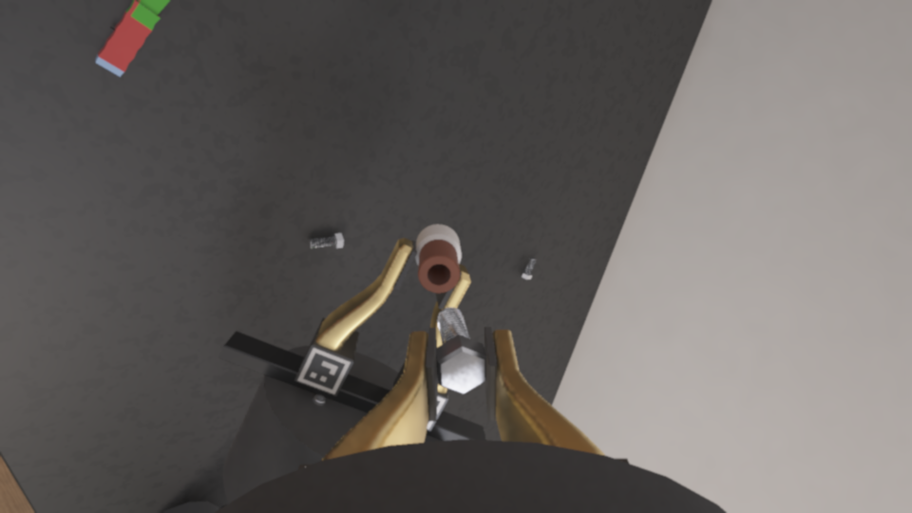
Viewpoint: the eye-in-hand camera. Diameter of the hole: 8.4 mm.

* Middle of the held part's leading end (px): x=450, y=317
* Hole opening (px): x=439, y=274
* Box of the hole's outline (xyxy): [427, 263, 450, 285]
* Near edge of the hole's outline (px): x=438, y=263
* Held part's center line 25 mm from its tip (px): x=461, y=365
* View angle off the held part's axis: 30°
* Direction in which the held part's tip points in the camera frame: [-0.13, -0.37, 0.92]
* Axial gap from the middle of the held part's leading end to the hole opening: 24.9 mm
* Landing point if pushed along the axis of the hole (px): x=447, y=282
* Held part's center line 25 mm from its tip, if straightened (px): x=453, y=367
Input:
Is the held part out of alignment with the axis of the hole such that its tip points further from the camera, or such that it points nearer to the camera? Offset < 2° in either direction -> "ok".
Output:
ok
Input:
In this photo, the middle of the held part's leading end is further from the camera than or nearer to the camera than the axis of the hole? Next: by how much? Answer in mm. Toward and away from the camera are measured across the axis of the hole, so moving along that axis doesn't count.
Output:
Further, 3.1 mm
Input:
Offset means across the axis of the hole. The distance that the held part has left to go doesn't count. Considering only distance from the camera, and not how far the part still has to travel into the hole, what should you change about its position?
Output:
Move it closer to the camera
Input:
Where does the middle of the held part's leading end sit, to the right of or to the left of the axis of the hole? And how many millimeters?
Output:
Right, 2.8 mm
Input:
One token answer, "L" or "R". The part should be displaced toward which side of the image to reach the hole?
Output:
L
